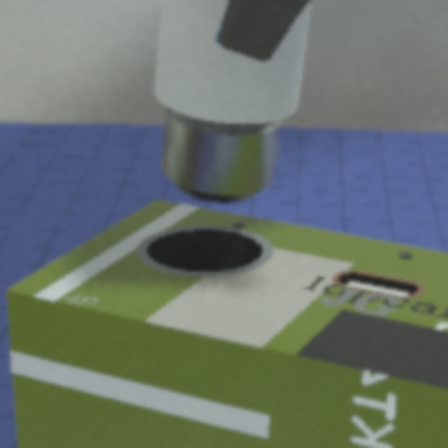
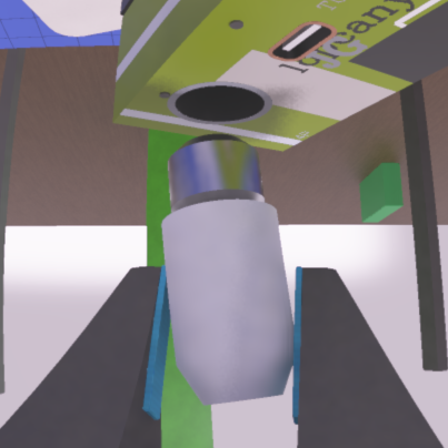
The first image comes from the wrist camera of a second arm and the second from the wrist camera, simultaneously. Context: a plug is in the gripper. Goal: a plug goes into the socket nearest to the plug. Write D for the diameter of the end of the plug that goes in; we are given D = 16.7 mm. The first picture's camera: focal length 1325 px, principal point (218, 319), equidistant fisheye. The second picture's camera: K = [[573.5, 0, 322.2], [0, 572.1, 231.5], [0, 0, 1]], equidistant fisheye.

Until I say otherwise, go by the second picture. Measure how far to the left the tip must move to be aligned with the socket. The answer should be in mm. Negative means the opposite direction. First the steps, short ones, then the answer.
Tip at (211, 148), socket at (219, 104)
Gap along the axis ≈ 9.5 mm
Pushed straight in, it lands at (212, 101)
Its miss has a component of 7.5 px to the left
Scale that way ≈ 5.24 px/mm
Offset = 7.5 / 5.24 = 1.4 mm
=> -1.4
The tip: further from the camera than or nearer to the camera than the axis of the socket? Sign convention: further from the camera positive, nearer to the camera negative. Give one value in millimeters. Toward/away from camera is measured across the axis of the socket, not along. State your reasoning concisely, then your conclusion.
The second picture: tip at (211, 148), socket at (219, 104)
The first picture: tip at (216, 186), socket at (204, 250)
Let g be the gap along the axis, d the offset away from the second picture's camera, and s the offset to the right in the second picture
s ≈ -1.4 mm
In the second picture it looks 8.0 mm out along the axis: 0.91 g + 0.41 d = 8.0
In the first picture it looks 1.7 mm across the axis (right is positive): -1.0 d - 0.02 s = 1.7
Solving: g = 9.5 mm, d = -1.7 mm
=> -1.7
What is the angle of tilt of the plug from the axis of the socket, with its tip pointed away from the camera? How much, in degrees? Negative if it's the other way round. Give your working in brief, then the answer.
If it were straight, the plug would be seen about 70° from end-on
It's seen about 65° from end-on
Its rear end leans 70 - 65 = 5° nearer to the camera, so its tip points further from the camera
=> 5
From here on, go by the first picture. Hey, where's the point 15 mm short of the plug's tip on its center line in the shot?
(227, 90)
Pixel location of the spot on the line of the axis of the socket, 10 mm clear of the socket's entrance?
(204, 185)
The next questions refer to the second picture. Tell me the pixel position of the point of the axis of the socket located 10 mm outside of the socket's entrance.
(219, 153)
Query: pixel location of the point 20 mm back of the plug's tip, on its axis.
(223, 252)
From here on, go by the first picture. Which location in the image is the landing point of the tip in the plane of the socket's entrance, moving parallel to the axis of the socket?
(216, 246)
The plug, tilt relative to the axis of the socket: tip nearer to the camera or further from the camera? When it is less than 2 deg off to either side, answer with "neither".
further
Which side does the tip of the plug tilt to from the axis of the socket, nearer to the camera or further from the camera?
further
